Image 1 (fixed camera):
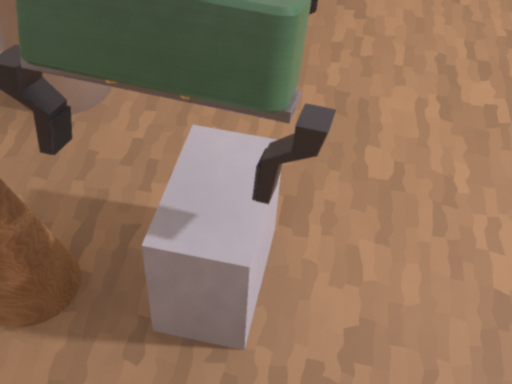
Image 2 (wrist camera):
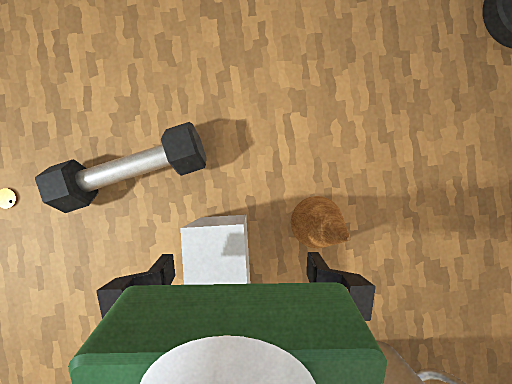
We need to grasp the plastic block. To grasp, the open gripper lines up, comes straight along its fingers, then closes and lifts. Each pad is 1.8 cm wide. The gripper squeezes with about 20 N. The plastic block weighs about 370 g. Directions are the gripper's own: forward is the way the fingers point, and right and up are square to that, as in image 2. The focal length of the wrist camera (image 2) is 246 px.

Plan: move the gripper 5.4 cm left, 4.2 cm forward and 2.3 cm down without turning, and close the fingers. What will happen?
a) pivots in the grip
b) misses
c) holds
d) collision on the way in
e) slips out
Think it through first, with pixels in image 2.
Open fingertips: (132, 263) and (238, 261)
Their height above the table: 6.4 cm
Way in: a finger hits the plastic block at (239, 282).
Answer: d

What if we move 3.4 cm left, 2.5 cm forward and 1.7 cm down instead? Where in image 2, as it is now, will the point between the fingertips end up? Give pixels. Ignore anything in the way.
(203, 265)
